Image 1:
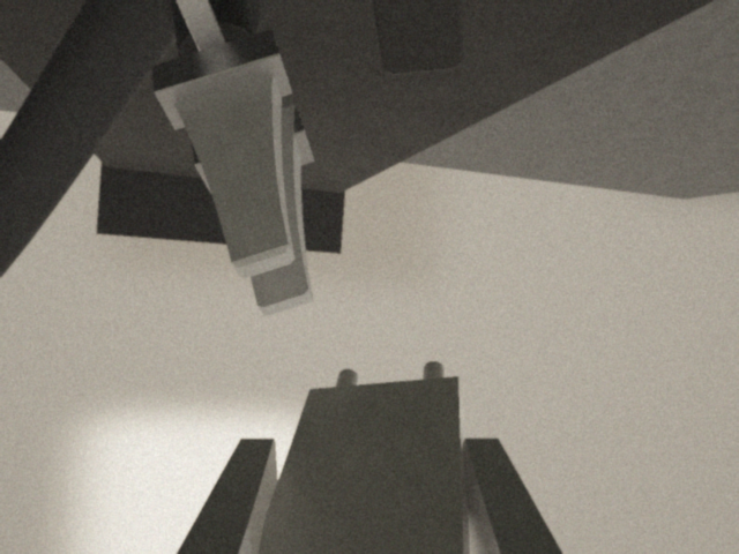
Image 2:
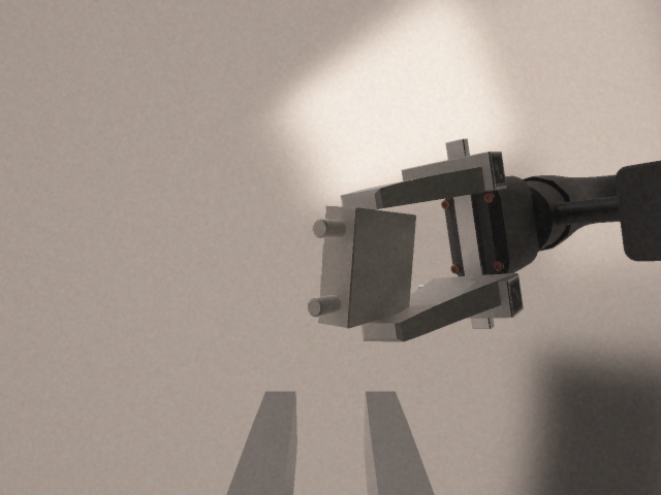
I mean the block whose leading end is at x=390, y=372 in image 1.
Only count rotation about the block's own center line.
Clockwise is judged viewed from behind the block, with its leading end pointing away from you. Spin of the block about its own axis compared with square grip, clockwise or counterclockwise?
Counterclockwise
